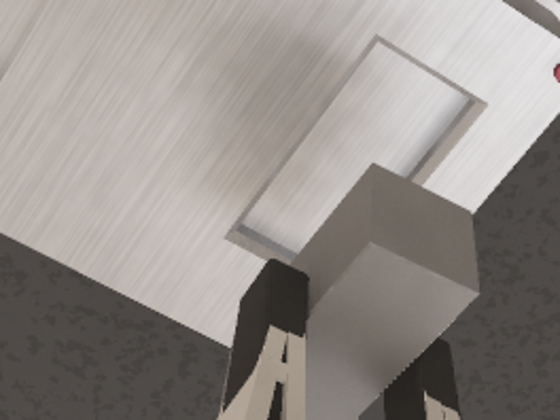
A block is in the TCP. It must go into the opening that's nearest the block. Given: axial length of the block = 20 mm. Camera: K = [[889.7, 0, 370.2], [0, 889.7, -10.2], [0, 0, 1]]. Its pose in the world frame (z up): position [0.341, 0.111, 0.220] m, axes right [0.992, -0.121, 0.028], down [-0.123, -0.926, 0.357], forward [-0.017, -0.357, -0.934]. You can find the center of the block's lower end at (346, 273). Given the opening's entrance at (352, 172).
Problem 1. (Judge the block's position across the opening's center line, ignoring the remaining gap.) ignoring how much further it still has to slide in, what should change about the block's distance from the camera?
make it closer
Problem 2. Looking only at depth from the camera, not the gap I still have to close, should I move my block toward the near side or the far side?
Toward the near side.
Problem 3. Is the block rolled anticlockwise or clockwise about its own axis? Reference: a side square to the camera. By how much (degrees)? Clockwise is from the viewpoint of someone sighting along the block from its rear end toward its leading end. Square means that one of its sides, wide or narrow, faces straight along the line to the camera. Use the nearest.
clockwise, 28 degrees
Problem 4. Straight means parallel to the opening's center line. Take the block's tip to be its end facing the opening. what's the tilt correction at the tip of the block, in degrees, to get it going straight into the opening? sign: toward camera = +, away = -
-9°
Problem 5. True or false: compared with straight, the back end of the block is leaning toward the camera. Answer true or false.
false
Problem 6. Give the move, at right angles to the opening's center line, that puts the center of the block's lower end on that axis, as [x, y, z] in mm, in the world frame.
[1.7, 2.2, 0.0]
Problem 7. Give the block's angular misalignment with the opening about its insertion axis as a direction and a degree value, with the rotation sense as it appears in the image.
anticlockwise 3 deg
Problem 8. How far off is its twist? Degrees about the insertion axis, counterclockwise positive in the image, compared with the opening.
+3
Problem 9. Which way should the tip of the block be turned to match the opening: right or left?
Left
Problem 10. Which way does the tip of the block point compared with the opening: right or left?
Right
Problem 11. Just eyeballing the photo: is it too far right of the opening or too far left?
It's too far left.
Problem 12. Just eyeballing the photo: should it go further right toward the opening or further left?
It should go further right.
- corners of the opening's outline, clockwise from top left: (378, 45), (476, 106), (329, 287), (234, 236)
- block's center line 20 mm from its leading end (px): (341, 360)
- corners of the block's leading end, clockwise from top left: (373, 163), (468, 210), (324, 367), (237, 330)
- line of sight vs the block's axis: 47 degrees
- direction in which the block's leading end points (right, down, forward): [0.03, -0.49, 0.87]
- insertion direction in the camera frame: [-0.03, -0.36, 0.93]
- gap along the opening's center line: 32.1 mm
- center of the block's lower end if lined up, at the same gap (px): (354, 263)
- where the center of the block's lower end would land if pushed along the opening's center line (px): (346, 181)
